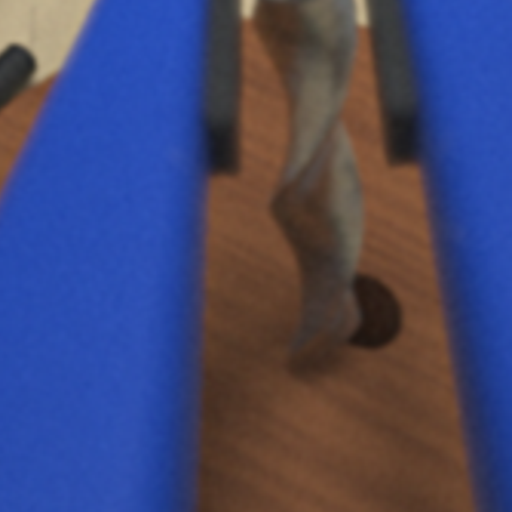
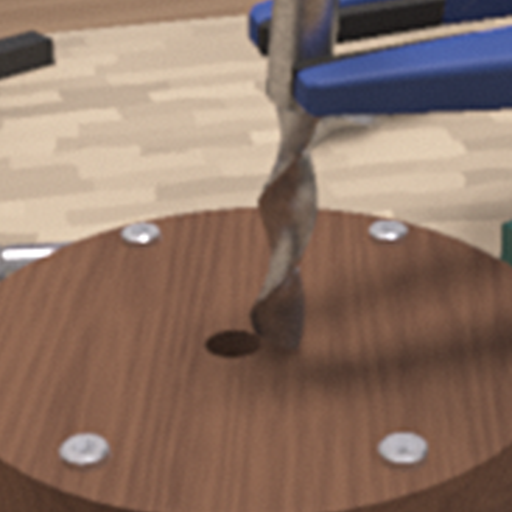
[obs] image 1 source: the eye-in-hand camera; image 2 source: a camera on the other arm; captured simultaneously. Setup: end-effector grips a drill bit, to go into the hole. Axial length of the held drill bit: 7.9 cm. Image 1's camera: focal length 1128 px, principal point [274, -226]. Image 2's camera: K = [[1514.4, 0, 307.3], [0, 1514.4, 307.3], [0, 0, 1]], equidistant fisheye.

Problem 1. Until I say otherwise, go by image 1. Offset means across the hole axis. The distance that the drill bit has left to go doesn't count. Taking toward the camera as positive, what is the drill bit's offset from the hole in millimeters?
6.6 mm
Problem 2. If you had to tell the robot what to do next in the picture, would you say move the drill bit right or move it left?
I'd say move it right.
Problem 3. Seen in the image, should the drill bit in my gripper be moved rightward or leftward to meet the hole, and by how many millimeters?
Rightward, 2.7 mm
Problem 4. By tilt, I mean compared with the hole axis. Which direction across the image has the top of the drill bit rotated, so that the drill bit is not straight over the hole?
Left
